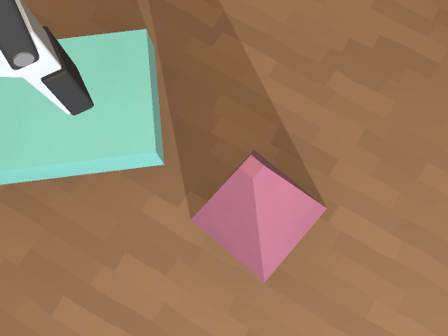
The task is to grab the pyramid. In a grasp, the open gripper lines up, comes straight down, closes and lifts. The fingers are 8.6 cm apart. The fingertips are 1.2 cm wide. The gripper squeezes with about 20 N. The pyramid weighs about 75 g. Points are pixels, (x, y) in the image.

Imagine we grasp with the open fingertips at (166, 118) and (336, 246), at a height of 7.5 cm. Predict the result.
It's held firmly, and lifts cleanly.
